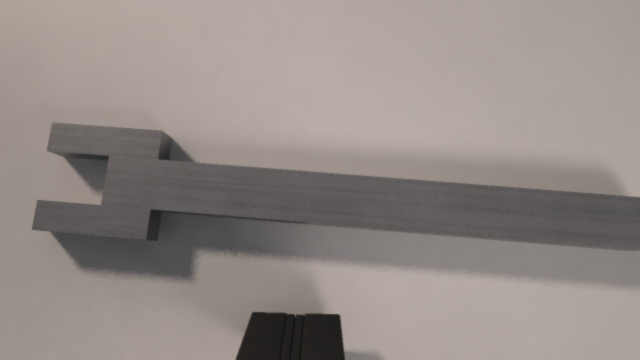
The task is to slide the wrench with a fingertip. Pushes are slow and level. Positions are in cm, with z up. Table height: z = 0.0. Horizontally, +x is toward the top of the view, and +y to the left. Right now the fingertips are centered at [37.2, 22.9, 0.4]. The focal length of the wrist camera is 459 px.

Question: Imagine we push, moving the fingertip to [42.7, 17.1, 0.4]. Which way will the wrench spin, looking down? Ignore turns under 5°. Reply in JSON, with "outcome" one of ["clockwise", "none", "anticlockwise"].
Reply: {"outcome": "anticlockwise"}
